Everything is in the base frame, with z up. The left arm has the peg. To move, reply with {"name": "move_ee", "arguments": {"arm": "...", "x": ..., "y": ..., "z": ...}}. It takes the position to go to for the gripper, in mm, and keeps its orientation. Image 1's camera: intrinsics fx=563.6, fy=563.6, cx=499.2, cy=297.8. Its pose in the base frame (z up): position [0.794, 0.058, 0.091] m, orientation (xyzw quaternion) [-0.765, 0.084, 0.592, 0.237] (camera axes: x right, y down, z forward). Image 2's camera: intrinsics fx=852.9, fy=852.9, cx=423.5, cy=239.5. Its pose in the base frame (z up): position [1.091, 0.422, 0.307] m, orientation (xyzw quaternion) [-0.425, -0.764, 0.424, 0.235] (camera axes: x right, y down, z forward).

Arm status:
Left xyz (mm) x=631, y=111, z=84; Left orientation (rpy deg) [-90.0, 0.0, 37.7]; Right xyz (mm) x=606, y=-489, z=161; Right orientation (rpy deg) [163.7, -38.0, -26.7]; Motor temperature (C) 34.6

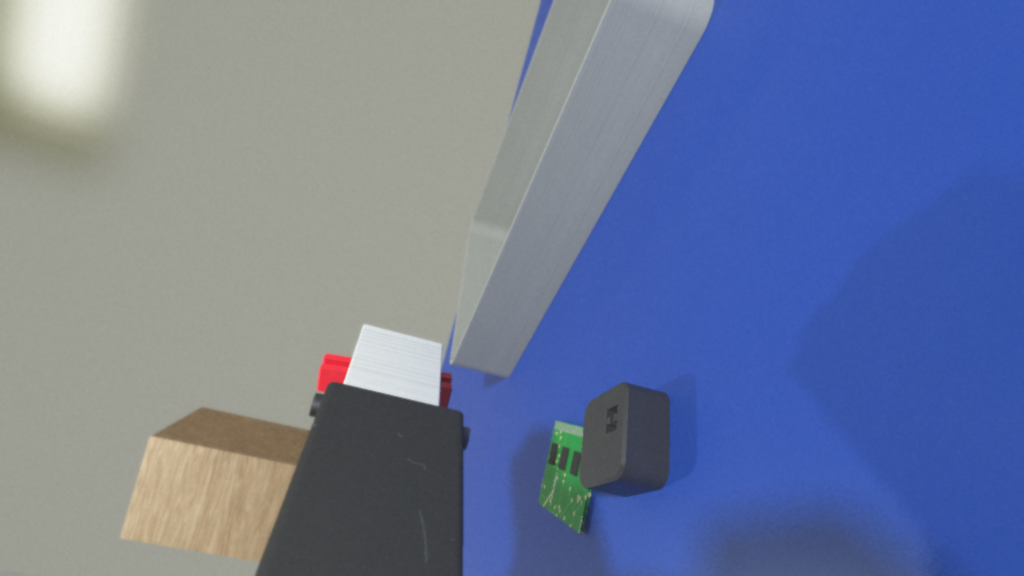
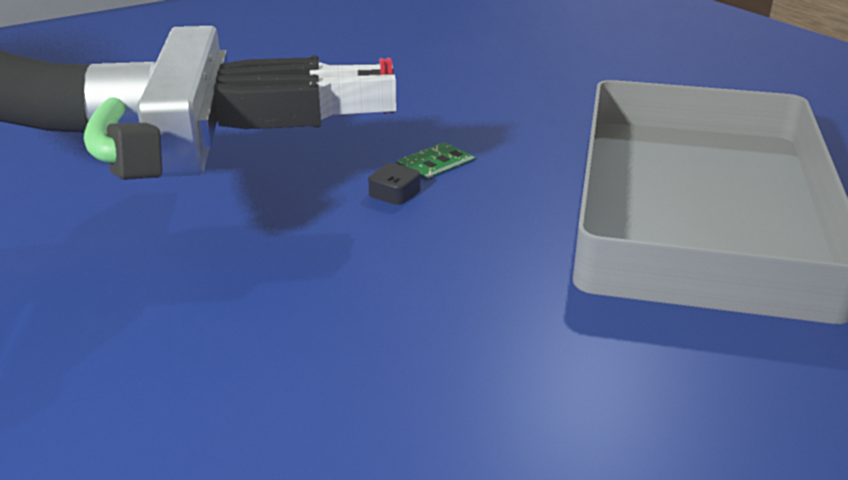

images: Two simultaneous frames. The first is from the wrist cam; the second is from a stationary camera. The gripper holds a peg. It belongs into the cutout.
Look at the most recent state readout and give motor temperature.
34.6 C
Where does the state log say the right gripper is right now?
x=606, y=-489, z=161
